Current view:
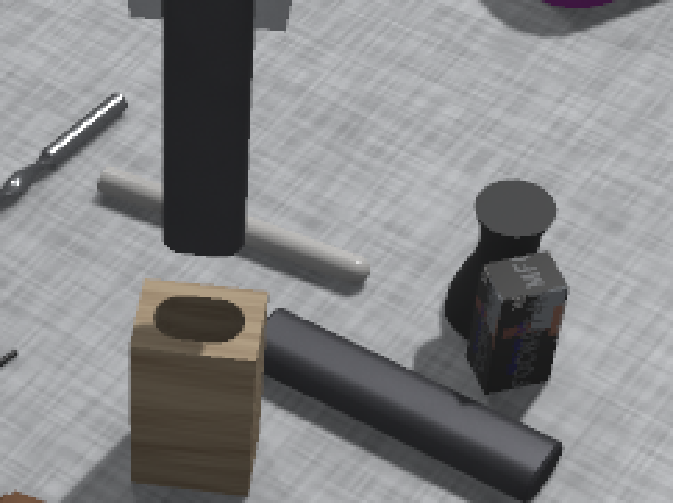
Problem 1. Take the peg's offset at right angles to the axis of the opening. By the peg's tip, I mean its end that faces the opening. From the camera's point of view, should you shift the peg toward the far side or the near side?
The near side
